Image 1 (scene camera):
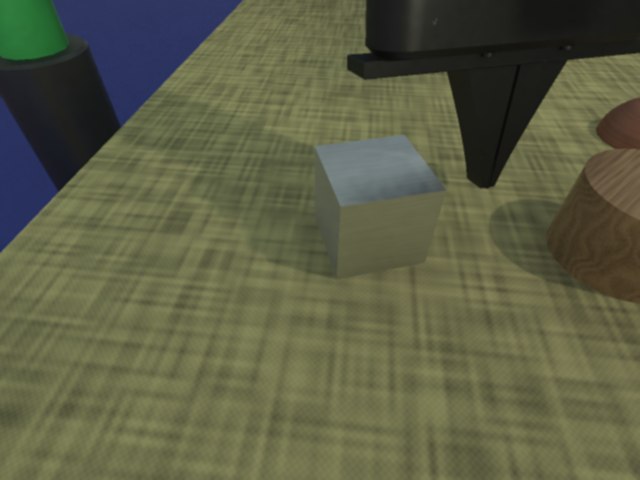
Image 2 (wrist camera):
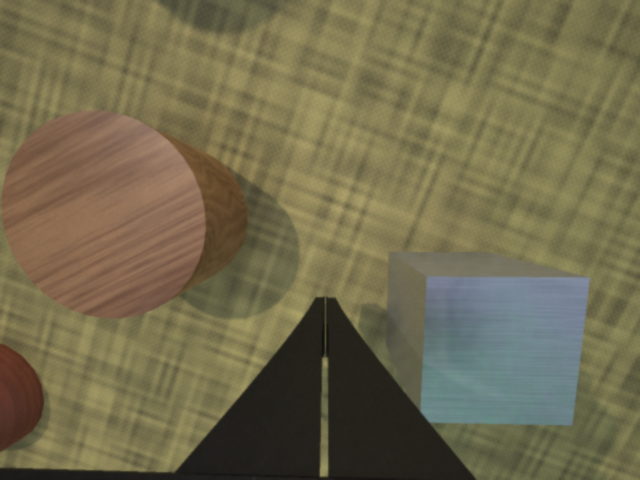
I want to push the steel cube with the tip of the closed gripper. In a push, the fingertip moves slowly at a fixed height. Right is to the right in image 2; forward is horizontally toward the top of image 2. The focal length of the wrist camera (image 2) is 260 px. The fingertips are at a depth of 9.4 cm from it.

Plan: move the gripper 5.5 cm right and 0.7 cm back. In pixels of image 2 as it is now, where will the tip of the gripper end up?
(480, 332)

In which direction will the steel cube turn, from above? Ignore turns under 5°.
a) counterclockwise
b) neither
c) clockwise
b

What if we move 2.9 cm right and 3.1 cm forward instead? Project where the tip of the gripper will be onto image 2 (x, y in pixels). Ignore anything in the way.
(408, 226)
